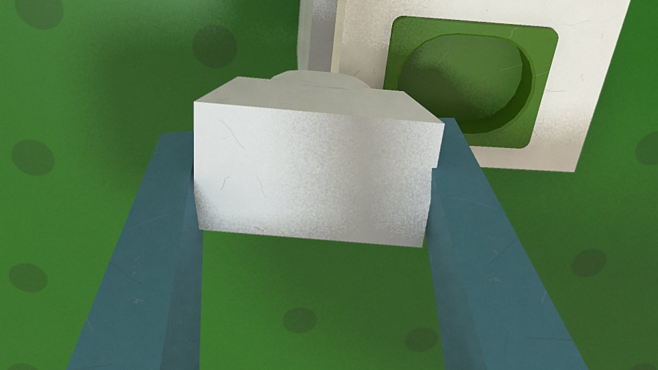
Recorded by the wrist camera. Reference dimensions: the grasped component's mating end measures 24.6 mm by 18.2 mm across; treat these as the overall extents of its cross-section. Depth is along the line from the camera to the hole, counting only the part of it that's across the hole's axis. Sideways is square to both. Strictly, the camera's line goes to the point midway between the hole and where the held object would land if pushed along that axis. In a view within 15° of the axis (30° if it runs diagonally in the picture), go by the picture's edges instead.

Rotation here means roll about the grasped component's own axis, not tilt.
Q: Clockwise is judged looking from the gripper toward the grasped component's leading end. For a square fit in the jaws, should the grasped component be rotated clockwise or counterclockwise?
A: counterclockwise
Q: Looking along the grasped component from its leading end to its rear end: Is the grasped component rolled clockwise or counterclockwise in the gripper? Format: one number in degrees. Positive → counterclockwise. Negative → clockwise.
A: 7
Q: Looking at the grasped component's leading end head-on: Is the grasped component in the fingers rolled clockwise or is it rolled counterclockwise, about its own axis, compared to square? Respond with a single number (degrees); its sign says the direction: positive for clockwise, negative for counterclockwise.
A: -7
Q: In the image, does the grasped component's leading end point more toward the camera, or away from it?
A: away
